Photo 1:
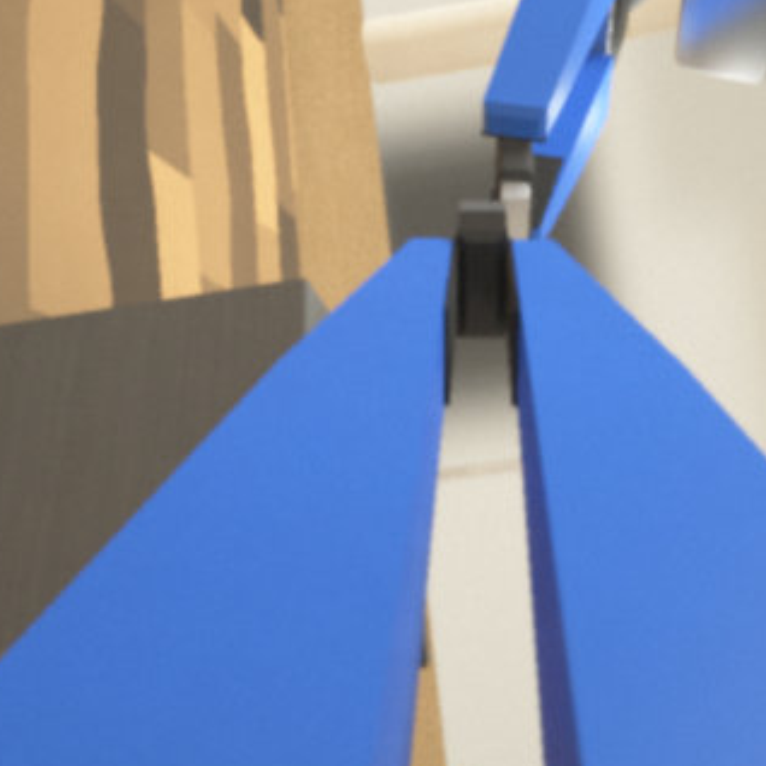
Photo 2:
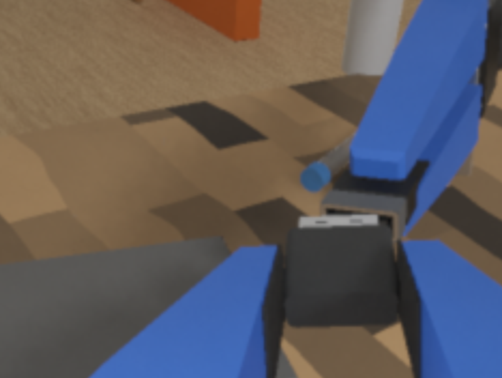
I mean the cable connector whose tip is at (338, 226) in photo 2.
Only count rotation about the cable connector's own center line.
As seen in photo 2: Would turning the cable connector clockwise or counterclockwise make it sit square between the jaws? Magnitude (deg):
0.0°
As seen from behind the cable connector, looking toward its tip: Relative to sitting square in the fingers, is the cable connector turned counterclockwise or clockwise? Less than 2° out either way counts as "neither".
neither
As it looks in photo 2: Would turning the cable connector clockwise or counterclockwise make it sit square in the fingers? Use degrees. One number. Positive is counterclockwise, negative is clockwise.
0.0
